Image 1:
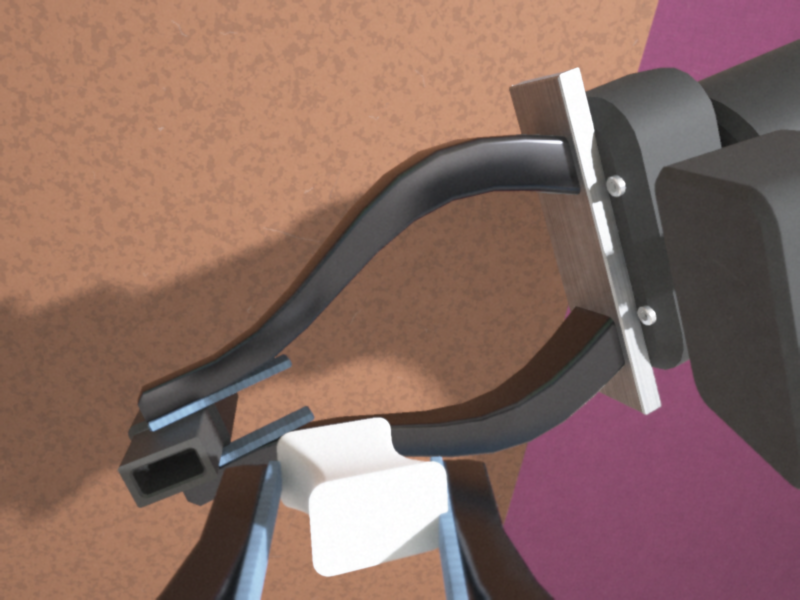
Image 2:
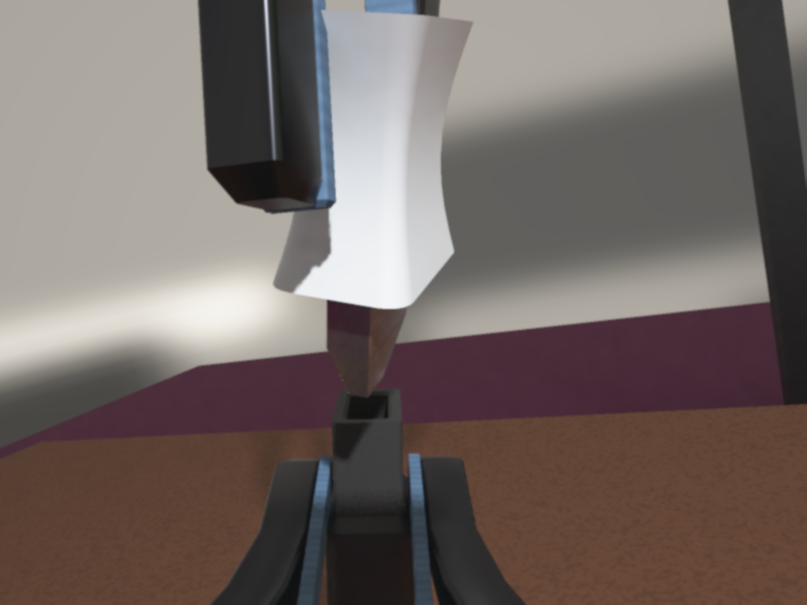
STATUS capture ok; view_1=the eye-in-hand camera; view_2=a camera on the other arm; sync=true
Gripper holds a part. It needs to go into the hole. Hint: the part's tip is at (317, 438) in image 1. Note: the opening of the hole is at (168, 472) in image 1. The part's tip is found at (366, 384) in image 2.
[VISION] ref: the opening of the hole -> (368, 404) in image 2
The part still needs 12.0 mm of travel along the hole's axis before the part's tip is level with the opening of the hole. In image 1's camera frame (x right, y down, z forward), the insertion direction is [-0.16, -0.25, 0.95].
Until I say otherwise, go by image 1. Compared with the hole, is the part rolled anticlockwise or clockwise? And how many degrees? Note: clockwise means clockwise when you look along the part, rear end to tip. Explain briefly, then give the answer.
Across its tip, its midline runs from (303, 440) to (330, 436)
Matched to the hole, that would run from (304, 444) to (329, 431)
So it's rolled about 19° clockwise
Answer: clockwise, 19°

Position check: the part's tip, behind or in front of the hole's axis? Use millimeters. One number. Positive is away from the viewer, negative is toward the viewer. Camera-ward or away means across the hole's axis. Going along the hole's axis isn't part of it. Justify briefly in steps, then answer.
Image 1: tip at (317, 438), hole at (168, 472)
Image 2: tip at (366, 384), hole at (368, 404)
Let g be the gap along the axis, d the offset away from image 1's camera, and s the offset to the right in image 1
s ≈ 27.1 mm
In image 1 it looks -12.1 mm out along the axis: 0.51 g + 0.85 d - 0.16 s = -12.1
In image 2 it looks 2.1 mm out along the axis: 0.95 g + 0.15 d - 0.25 s = 2.1
Solving: g = 11.9 mm, d = -16.3 mm
Answer: -16.3

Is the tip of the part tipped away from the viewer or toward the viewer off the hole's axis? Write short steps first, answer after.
Tip at (317, 438)
30 mm back along its center line: (368, 502)
If it were straight, that would be at (326, 534)
The difference has a component of 32.1 px toward the viewer
At about 6.26 px/mm, that's 32.1 / 6.26 = 5.1 mm
Its rear end leans asin(5.1 / 30) = 10° that way, so its tip points away from the viewer
Answer: away

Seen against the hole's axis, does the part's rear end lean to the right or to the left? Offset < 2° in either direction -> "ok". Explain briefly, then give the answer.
Tip at (317, 438)
30 mm back along its center line: (368, 502)
If it were straight, that would be at (326, 534)
The difference has a component of 37.0 px to the right
At about 6.9 px/mm, that's 37.0 / 6.9 = 5.4 mm
Its rear end leans asin(5.4 / 30) = 10° that way, so its tip points to the left
Answer: right
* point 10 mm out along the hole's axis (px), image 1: (159, 500)
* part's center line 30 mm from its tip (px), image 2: (377, 83)
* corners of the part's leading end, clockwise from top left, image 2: (366, 371), (384, 374), (367, 397), (348, 393)
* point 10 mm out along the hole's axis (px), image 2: (366, 340)
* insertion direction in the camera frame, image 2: [0.02, 0.99, 0.15]
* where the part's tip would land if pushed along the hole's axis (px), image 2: (369, 493)
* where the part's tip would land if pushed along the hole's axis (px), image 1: (314, 411)
